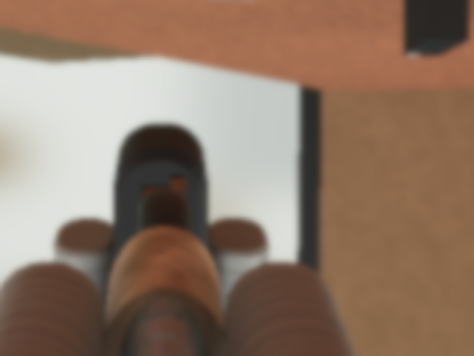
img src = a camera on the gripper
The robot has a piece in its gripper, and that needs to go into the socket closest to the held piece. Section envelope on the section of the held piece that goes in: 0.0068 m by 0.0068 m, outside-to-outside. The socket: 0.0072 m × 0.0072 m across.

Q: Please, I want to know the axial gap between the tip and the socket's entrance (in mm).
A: 10 mm
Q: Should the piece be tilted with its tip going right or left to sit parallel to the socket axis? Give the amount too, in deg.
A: 0°
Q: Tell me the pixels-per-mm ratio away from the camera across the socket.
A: 5.4
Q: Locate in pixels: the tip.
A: (164, 193)
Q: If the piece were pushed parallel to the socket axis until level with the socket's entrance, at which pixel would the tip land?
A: (164, 173)
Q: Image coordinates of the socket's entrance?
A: (163, 196)
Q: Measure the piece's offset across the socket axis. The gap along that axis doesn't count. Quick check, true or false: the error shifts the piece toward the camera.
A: True
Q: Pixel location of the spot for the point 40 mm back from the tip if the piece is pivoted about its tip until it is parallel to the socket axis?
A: (164, 316)
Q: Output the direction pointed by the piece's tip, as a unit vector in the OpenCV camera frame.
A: [0.00, -0.20, 0.98]
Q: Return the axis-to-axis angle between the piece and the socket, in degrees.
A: 0°
